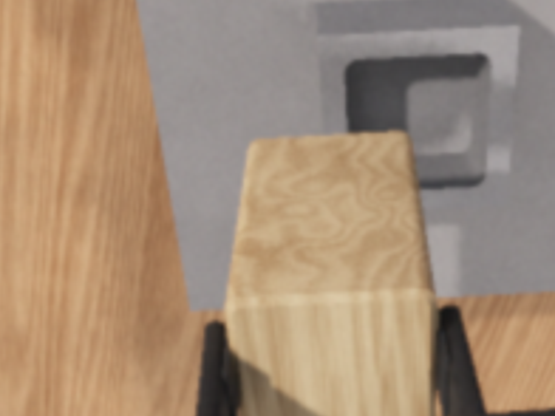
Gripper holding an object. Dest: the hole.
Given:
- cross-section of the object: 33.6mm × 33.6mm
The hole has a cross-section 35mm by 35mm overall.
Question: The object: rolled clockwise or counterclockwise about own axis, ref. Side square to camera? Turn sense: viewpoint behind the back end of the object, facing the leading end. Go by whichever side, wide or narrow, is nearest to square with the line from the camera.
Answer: counterclockwise
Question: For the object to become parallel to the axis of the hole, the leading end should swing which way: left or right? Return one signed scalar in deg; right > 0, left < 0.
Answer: -1
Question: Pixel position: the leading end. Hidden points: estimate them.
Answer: (334, 205)
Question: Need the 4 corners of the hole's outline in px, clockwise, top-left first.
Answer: (343, 59), (492, 52), (485, 186), (349, 193)
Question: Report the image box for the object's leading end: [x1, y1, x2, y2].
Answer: [253, 134, 407, 270]
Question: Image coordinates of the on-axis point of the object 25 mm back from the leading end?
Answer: (334, 269)
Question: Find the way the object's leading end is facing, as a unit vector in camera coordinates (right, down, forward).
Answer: [-0.01, -0.63, 0.78]
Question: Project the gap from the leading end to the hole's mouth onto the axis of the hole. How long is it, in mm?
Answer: 37.5 mm
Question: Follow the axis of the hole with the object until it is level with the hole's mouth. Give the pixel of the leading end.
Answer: (330, 131)
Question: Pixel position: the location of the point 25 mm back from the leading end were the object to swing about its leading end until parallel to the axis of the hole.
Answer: (338, 268)
